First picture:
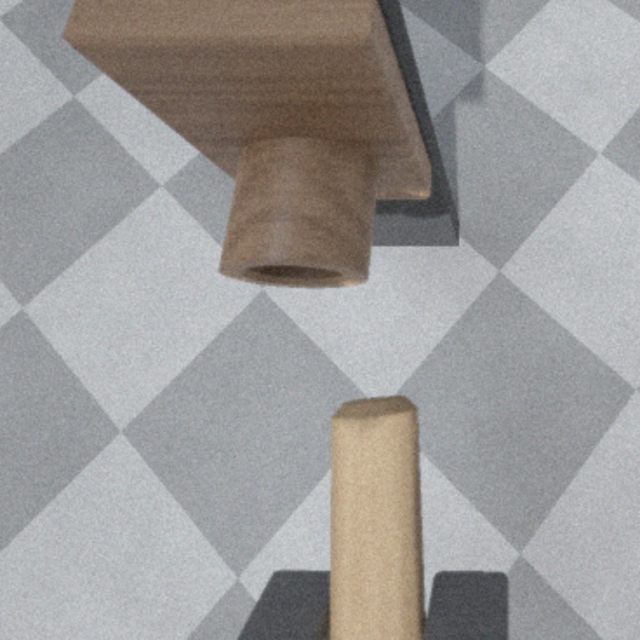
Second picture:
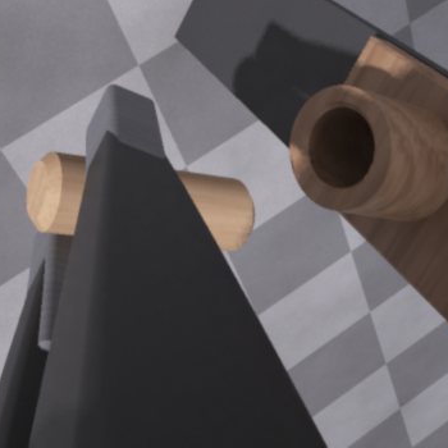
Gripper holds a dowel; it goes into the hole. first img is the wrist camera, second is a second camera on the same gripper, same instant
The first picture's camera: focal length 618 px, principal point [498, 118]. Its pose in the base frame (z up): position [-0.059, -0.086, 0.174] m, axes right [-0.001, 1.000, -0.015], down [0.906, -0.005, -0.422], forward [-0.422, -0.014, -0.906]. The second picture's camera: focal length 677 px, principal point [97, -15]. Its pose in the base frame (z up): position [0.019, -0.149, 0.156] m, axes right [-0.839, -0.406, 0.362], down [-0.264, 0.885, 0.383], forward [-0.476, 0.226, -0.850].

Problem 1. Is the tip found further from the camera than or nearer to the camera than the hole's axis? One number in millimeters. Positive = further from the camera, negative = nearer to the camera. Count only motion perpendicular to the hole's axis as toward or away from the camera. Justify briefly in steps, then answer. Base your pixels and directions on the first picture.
The first picture: tip at [375, 399], hole at [295, 276]
The second picture: tip at [239, 215], hole at [336, 146]
Let g be the gap along the axis, d the offset away from the first picture's camera, and s the offset to the right in the first picture
s ≈ 12.1 mm
In the first picture it looks 14.6 mm out along the axis: 0.98 g + 0.17 d - 0.01 s = 14.6
In the second picture it looks 13.6 mm across the axis (down is positive): -0.64 d + 0.77 s = 13.6
Solving: g = 16.2 mm, d = -6.7 mm
Answer: -6.7

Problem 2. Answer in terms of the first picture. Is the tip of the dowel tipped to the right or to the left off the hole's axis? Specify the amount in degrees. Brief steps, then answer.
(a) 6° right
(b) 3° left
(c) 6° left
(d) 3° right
Tip at [375, 399]
20 mm back along its center line: [378, 586]
If it were straight, that would be at [359, 593]
The difference has a component of 18.9 px to the right
At about 8.88 px/mm, that's 18.9 / 8.88 = 2.1 mm
Its rear end leans asin(2.1 / 20) = 6° that way, so its tip points to the left
Answer: c

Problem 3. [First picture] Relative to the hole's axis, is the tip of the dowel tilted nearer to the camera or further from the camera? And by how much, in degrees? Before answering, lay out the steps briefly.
Tip at [375, 399]
20 mm back along its center line: [378, 586]
If it were straight, that would be at [359, 593]
The difference has a component of 3.7 px further from the camera
At about 2.36 px/mm, that's 3.7 / 2.36 = 1.6 mm
Its rear end leans asin(1.6 / 20) = 5° that way, so its tip points nearer to the camera
Answer: Nearer, 5°
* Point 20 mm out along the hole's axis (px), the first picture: [274, 432]
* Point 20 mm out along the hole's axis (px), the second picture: [248, 126]
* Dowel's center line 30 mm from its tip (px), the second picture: [61, 192]
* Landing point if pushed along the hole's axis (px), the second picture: [310, 225]
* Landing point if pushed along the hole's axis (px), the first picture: [385, 271]

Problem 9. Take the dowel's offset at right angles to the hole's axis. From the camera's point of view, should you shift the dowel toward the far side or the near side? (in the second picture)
The near side

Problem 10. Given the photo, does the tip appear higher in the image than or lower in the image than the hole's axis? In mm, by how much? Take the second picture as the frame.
Lower, 13.3 mm

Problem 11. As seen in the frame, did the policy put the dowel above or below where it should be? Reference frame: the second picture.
Below
